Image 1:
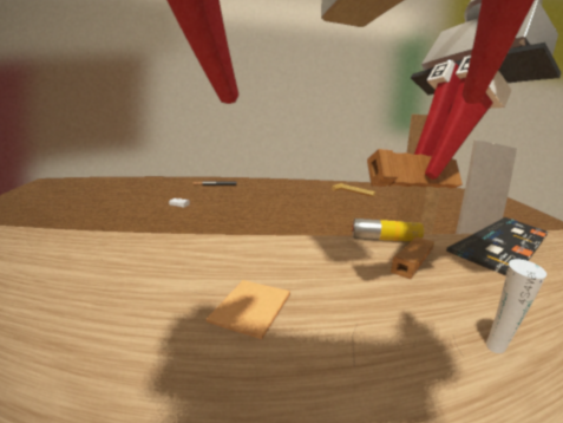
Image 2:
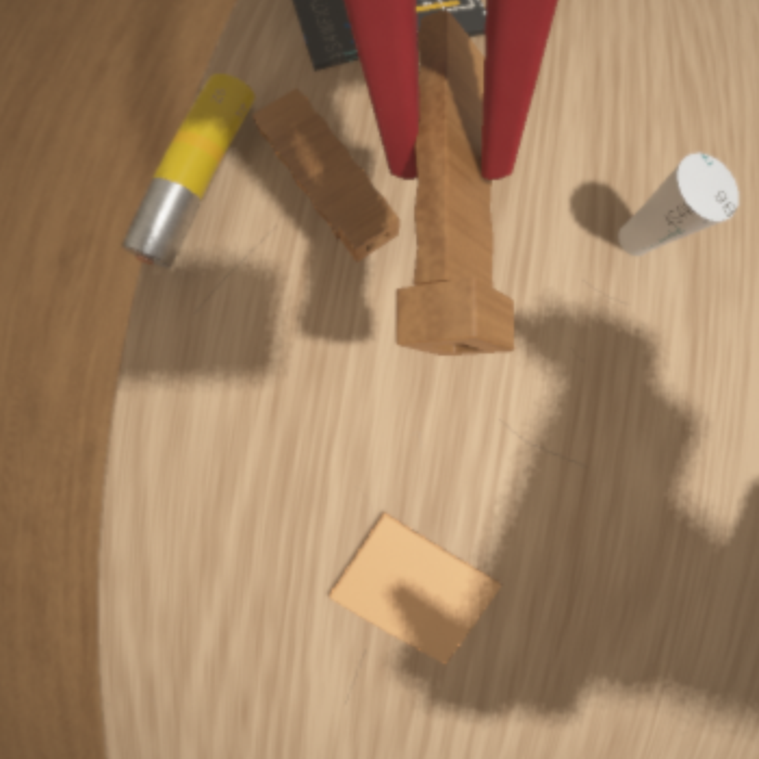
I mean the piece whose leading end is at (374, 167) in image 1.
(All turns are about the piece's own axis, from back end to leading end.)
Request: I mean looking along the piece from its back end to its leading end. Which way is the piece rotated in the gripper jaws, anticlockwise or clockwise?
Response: Clockwise

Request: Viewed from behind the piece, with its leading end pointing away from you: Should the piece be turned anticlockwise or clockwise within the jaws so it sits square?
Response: Anticlockwise

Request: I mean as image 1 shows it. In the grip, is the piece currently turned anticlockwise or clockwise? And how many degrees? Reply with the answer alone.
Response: Anticlockwise, 27°
